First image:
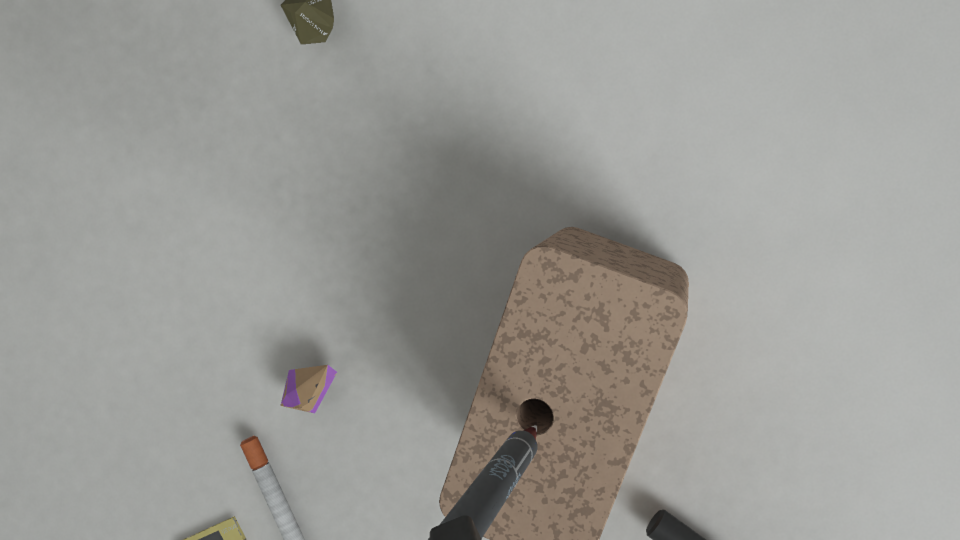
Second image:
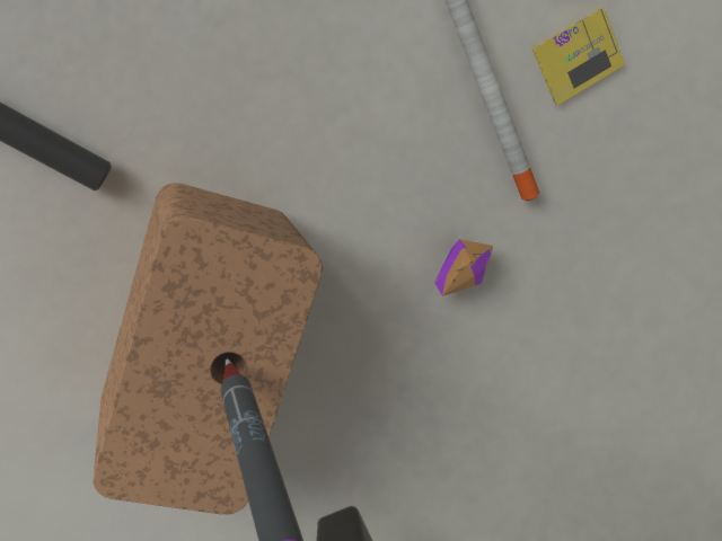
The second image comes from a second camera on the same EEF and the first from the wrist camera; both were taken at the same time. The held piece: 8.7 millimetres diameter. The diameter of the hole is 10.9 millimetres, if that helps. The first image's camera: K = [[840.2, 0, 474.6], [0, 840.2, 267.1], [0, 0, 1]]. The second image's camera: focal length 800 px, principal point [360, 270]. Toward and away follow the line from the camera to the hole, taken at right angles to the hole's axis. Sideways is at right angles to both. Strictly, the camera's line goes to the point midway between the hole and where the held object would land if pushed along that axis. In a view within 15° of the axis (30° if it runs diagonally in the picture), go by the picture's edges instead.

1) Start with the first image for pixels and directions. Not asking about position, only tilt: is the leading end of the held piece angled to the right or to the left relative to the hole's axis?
right
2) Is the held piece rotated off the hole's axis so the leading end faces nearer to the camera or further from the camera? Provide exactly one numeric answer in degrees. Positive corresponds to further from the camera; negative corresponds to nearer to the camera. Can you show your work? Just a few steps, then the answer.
Leading end at [535, 426]
50 mm back along its center line: [494, 484]
If it were straight, that would be at [497, 494]
The difference has a component of 6.4 px nearer to the camera
At about 3.82 px/mm, that's 6.4 / 3.82 = 1.7 mm
Its tail end leans asin(1.7 / 50) = 2° that way, so its leading end points further from the camera
Final answer: 2
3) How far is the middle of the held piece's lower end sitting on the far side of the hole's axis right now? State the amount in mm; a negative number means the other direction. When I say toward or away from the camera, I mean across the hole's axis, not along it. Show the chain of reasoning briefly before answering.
The first image: leading end at [535, 426], hole at [534, 416]
The second image: leading end at [227, 360], hole at [228, 369]
Let g be the gap along the axis, d the offset away from the first image's camera, and s the offset to the right in the first image
s ≈ 1.7 mm
In the first image it looks 2.4 mm out along the axis: 0.36 g + 0.93 d - 0.01 s = 2.4
In the second image it looks -2.7 mm out along the axis: 0.4 g - 0.71 d - 0.58 s = -2.7
Solving: g = 0.2 mm, d = 2.5 mm
Final answer: 2.5
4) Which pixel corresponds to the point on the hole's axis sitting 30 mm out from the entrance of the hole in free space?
[513, 452]
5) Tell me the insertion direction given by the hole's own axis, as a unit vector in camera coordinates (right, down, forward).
[0.25, -0.14, 0.96]
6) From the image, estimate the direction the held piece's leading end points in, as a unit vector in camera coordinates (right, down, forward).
[0.27, -0.09, 0.96]
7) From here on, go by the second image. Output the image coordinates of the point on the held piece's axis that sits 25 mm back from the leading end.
[238, 398]
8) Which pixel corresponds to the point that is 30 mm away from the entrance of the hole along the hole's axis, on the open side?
[240, 411]
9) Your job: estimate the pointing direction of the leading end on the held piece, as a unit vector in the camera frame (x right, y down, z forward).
[-0.28, -0.32, 0.91]
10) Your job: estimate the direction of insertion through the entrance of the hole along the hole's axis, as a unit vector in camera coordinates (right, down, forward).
[-0.26, -0.27, 0.93]
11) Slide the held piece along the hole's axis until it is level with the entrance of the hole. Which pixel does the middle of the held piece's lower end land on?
[227, 360]
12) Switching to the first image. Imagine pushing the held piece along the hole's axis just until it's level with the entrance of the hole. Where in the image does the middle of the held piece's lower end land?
[535, 426]
